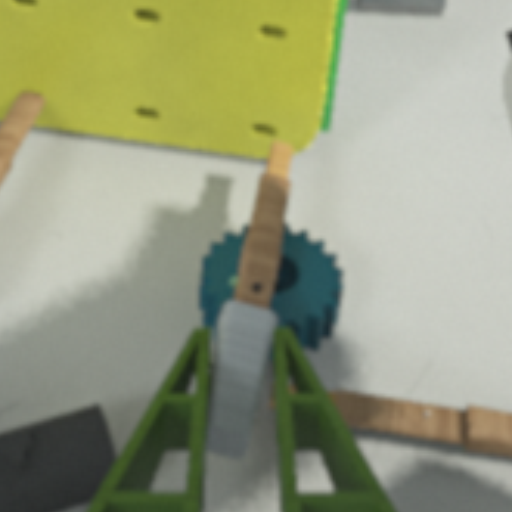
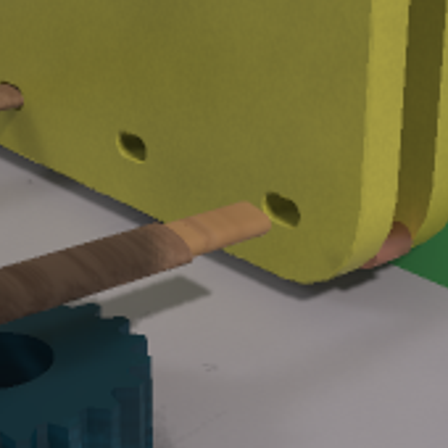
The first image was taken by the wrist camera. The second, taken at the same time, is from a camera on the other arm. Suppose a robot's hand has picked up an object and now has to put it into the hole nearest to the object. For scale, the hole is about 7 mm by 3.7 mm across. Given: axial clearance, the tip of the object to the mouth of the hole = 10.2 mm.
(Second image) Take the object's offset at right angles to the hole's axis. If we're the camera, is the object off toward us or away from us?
toward us
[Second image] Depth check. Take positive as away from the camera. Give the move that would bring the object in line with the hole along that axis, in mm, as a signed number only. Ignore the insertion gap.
+7.0
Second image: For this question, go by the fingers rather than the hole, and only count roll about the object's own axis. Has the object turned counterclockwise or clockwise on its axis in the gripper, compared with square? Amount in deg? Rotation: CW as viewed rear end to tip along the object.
14° clockwise
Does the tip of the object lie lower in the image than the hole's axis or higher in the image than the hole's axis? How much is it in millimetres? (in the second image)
0.1 mm higher
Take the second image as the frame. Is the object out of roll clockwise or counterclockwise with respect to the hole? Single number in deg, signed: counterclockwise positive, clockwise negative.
-10
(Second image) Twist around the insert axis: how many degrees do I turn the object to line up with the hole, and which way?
10°, counterclockwise
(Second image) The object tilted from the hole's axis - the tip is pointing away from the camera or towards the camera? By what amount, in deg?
1° away
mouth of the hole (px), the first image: [264, 130]
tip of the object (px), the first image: [282, 146]
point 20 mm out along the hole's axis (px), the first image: [253, 177]
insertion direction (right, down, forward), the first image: [0.16, -0.55, 0.82]
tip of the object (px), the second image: [255, 217]
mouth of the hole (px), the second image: [280, 210]
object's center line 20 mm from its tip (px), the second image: [130, 255]
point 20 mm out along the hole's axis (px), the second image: [166, 247]
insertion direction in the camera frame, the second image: [0.71, -0.24, 0.67]
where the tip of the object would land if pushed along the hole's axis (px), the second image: [312, 198]
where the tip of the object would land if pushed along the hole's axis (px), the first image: [286, 123]
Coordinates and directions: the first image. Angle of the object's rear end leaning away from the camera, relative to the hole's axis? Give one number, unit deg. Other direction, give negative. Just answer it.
-1
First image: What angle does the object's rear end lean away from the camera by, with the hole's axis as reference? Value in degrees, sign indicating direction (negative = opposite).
-1
